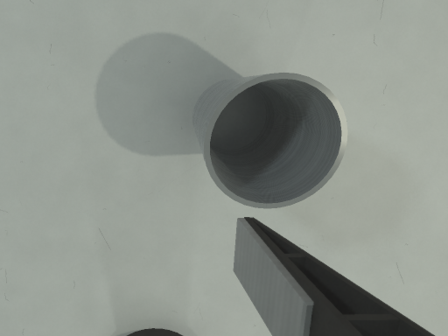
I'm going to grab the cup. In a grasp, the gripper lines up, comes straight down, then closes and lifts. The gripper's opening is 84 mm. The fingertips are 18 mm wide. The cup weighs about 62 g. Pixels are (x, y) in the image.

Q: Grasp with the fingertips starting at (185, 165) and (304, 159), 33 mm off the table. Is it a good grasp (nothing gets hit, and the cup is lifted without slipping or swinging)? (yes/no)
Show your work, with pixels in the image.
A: Way in: clear.
The fingers overlap it by 43 mm from their tips.
Width at the pads: 72 mm
Once gripped, the pads press on it about 15° from head-on.
Weight: about 62 g
Center of mass: (248, 127), 28 mm horizontally from the middle of where it's gripped
The pads can hold that.
Answer: yes
